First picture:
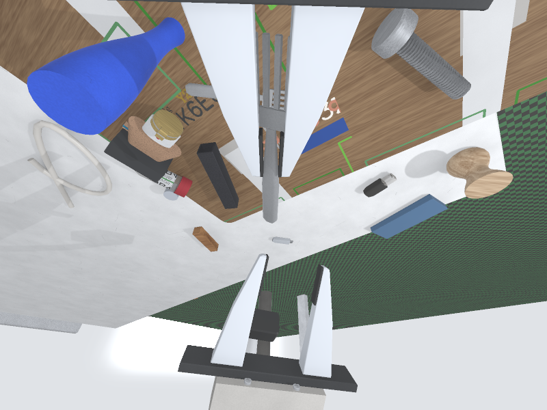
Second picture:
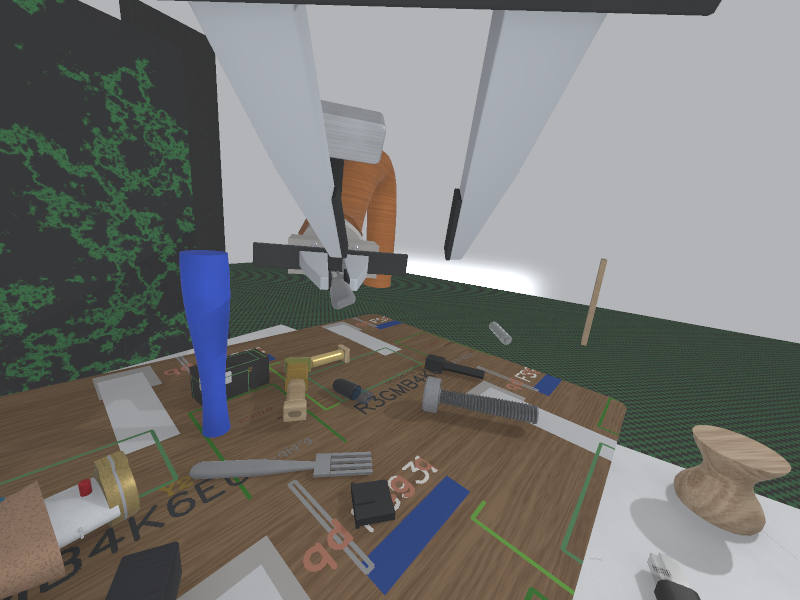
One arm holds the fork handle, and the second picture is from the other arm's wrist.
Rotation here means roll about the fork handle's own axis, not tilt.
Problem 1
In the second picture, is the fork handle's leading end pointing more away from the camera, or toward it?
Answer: Toward
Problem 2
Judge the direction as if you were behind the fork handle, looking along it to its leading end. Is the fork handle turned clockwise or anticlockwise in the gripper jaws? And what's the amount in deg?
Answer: Clockwise, 25 degrees
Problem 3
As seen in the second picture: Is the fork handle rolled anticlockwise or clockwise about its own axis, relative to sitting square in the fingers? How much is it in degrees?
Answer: Anticlockwise, 25 degrees
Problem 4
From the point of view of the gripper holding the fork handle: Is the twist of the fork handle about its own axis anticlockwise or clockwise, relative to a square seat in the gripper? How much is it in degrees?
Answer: Clockwise, 25 degrees
